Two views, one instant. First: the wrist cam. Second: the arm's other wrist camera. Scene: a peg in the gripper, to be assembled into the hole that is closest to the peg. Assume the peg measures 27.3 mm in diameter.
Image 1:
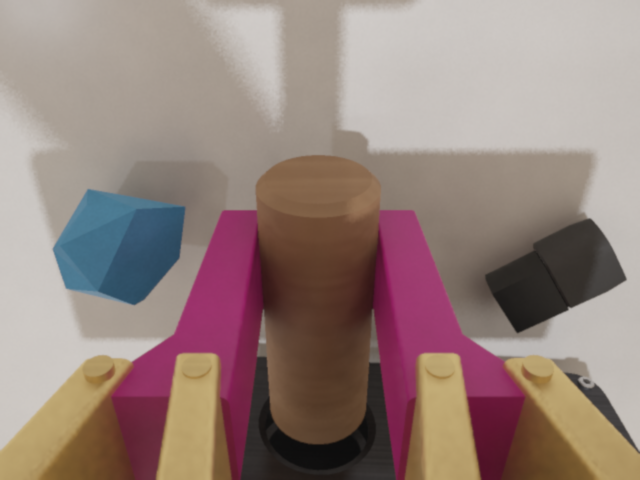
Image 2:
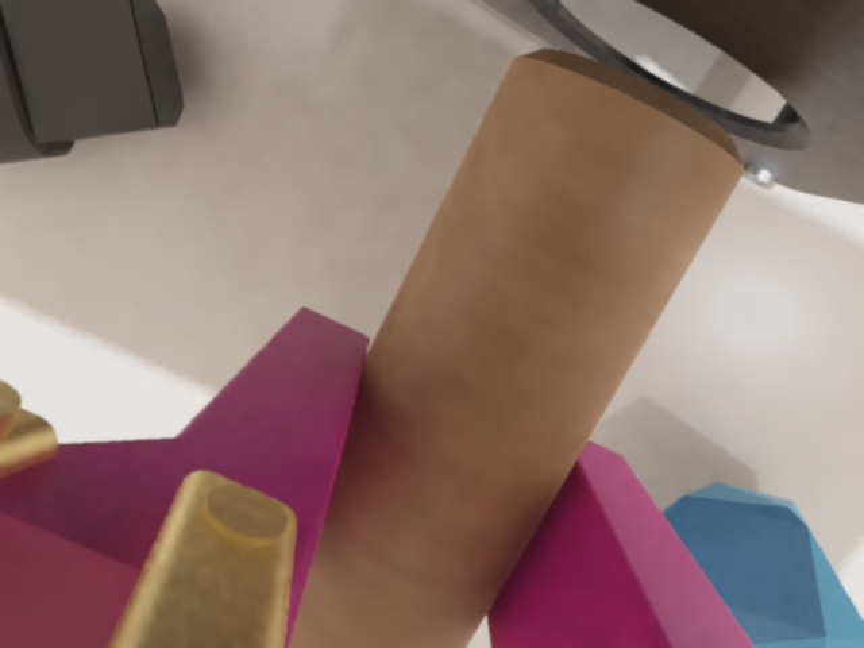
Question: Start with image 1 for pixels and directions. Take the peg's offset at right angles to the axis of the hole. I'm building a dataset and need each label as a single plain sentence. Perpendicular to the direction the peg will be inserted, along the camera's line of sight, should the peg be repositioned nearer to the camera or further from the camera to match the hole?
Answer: It should be repositioned nearer to the camera.
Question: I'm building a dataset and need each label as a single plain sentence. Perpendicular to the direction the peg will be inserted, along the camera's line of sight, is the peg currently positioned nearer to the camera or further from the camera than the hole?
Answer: It is positioned further from the camera.
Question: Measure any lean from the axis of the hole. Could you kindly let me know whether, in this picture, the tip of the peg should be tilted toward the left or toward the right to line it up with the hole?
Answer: The tip should be tilted toward the left.
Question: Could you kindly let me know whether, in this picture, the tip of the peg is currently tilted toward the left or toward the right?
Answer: The tip is tilted toward the right.
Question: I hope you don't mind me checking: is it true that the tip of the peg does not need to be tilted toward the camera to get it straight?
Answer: No
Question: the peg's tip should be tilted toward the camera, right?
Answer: yes
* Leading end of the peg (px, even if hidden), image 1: x=318, y=407
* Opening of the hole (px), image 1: x=317, y=422
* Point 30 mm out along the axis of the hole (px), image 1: x=325, y=344
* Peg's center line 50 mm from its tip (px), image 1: x=318, y=267
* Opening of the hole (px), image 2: x=659, y=65
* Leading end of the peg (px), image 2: x=633, y=100
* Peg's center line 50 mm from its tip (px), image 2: x=427, y=483
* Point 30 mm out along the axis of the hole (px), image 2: x=506, y=306
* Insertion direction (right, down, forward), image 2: [0.51, -0.83, -0.22]
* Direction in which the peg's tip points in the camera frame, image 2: [0.44, -0.87, -0.21]
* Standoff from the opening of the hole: 3.9 mm
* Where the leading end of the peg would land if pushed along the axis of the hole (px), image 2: x=654, y=67
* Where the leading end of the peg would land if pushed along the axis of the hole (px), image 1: x=317, y=416
